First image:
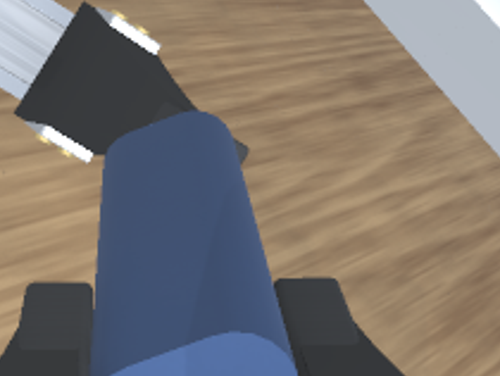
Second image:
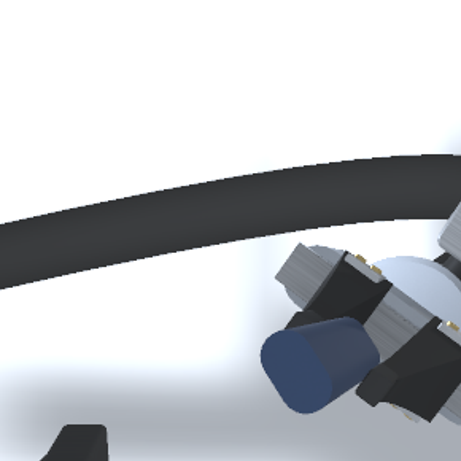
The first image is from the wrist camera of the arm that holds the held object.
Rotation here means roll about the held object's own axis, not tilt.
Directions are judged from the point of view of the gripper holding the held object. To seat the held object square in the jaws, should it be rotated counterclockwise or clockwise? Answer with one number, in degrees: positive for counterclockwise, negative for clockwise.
-21
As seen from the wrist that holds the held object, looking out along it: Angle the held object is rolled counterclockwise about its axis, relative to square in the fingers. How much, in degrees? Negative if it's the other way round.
21
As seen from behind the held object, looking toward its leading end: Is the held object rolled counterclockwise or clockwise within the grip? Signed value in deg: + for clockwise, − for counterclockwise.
-21
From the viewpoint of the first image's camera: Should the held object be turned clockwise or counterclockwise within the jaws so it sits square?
Clockwise
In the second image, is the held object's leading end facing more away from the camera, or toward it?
Toward
